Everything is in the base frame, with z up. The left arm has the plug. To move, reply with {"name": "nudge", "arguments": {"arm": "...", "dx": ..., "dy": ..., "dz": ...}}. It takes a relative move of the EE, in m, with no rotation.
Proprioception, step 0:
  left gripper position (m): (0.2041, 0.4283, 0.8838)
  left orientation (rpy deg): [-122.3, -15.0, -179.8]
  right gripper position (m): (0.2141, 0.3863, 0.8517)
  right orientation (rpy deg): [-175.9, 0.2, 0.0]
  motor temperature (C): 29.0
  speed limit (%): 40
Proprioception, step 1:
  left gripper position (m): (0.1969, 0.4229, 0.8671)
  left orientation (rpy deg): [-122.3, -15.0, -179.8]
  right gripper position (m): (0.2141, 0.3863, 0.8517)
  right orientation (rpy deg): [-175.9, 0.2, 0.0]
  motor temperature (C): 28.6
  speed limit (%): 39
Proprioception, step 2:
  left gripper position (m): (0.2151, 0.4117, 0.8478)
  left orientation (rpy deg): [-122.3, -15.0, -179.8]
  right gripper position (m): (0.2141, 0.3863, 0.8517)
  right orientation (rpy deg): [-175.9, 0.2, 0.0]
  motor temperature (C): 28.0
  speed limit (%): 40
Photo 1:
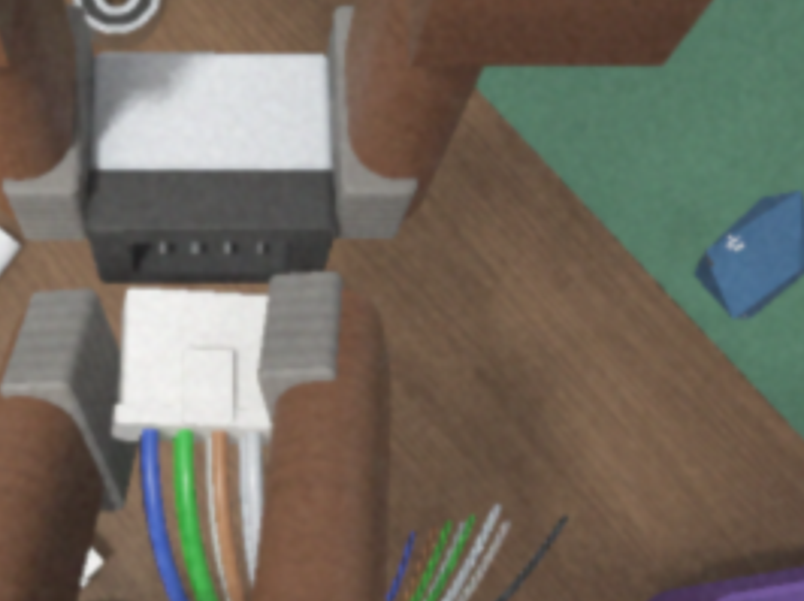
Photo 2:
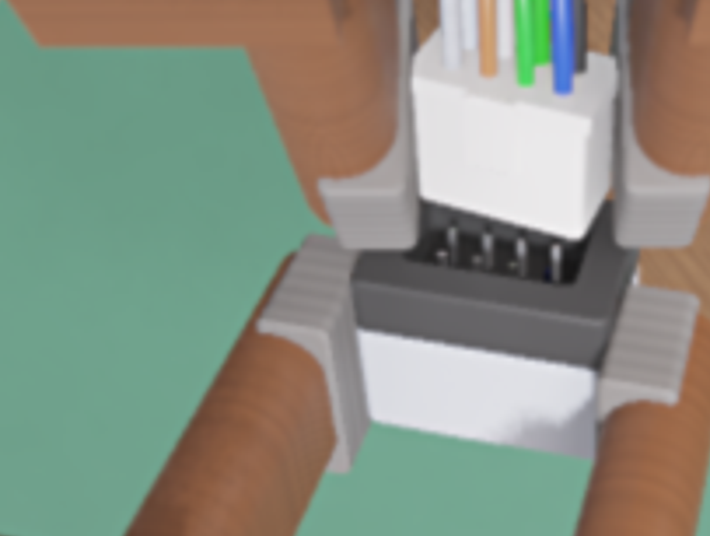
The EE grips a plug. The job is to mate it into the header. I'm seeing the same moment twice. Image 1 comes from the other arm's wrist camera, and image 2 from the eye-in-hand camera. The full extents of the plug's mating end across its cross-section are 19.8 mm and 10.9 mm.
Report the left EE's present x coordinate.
0.2151 m
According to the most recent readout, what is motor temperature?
28.0 C
